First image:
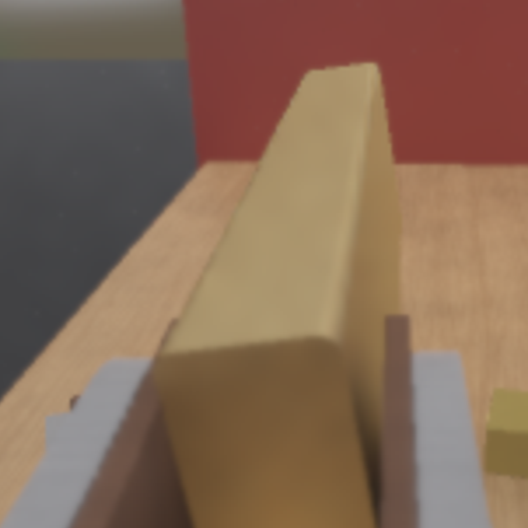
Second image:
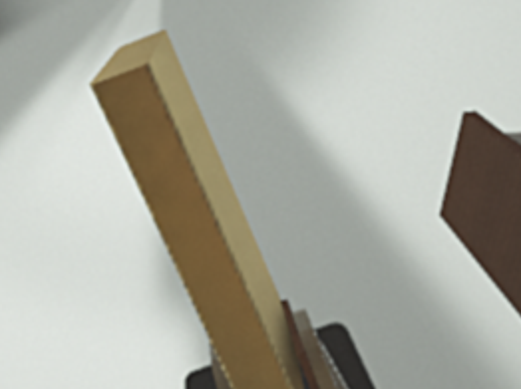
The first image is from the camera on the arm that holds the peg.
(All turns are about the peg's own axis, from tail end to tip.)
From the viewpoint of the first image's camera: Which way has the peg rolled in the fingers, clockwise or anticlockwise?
Anticlockwise
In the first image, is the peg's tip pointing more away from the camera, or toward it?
Away
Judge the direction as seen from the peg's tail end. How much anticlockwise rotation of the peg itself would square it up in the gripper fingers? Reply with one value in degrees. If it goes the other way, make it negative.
-7
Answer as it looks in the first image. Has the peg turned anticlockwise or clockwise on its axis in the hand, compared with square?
Anticlockwise
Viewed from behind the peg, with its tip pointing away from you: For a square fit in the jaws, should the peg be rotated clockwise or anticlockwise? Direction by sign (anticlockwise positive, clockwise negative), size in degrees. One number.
-7
